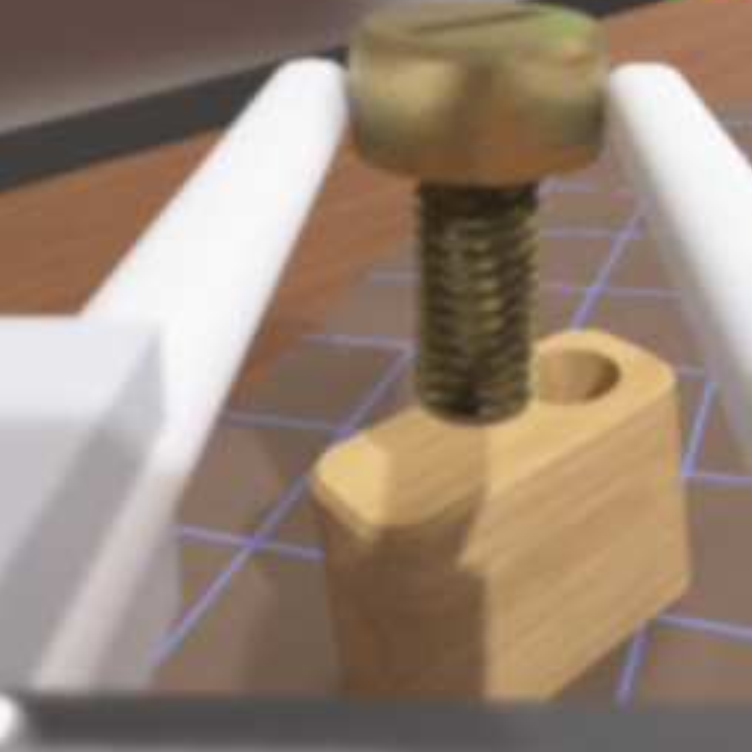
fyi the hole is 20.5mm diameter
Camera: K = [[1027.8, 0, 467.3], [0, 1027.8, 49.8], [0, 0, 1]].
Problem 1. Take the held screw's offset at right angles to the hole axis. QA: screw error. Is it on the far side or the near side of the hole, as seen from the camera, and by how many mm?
Near side, 30.6 mm
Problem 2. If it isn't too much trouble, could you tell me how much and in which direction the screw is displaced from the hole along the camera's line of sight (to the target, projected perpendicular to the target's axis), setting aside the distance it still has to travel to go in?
30.6 mm toward the camera
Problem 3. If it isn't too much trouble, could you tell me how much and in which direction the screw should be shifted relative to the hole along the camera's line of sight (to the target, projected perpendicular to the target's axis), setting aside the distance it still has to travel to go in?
30.6 mm away from the camera
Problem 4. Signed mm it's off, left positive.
16.5 mm
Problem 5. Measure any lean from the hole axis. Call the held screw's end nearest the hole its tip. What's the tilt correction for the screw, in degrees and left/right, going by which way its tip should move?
7° right
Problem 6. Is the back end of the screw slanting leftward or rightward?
It slants rightward.
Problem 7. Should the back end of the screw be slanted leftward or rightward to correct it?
It should be slanted leftward.
